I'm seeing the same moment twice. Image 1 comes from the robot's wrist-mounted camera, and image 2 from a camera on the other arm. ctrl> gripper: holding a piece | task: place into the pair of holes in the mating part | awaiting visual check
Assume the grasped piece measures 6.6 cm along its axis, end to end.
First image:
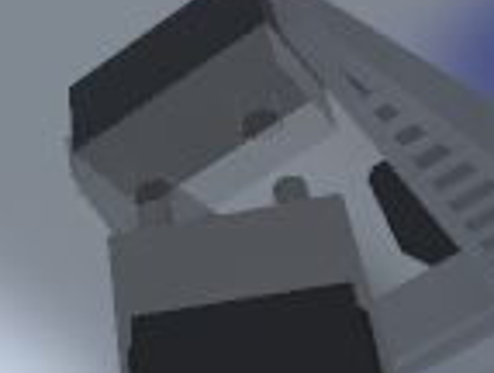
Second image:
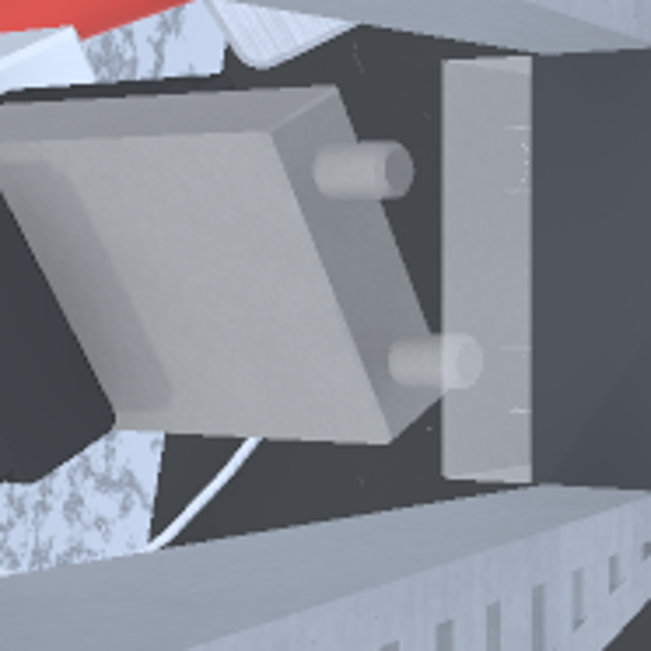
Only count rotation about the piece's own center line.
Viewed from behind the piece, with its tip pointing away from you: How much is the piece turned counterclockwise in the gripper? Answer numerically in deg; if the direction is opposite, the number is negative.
0
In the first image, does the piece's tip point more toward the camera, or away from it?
Away
